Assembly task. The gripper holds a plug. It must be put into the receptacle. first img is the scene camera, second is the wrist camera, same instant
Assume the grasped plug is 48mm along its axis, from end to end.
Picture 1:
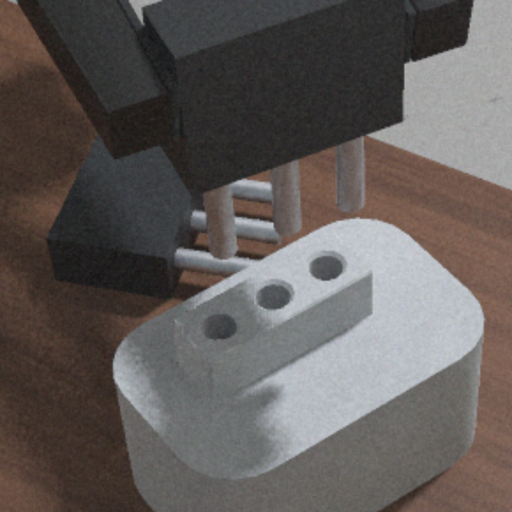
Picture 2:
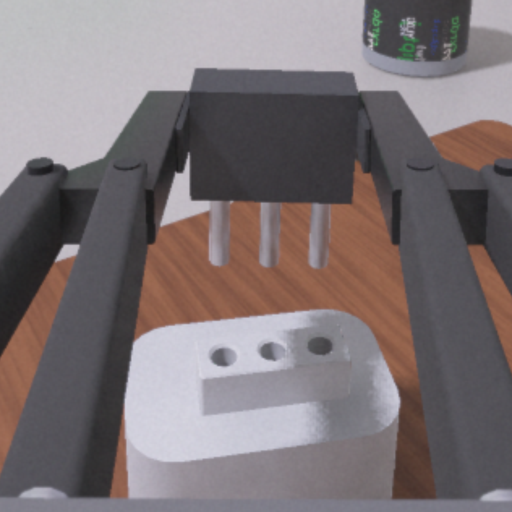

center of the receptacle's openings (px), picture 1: (273, 294)
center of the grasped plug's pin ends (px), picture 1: (287, 226)
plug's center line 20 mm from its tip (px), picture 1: (282, 136)
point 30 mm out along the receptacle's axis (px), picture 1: (264, 170)
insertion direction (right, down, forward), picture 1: [0.05, 0.58, 0.81]
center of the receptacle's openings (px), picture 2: (272, 349)
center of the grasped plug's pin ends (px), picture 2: (269, 261)
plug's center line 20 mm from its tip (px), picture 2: (271, 189)
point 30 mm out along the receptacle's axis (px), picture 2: (275, 244)
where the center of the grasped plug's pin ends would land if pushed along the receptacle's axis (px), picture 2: (267, 332)
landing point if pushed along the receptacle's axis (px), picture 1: (292, 311)
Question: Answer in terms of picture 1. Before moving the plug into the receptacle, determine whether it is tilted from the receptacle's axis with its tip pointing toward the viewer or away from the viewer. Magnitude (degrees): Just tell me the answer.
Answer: 1° away
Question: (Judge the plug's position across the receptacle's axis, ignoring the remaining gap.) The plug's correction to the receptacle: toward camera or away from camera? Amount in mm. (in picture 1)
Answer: Away from camera, 4.6 mm.
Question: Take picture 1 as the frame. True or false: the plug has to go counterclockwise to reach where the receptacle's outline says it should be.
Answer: True.
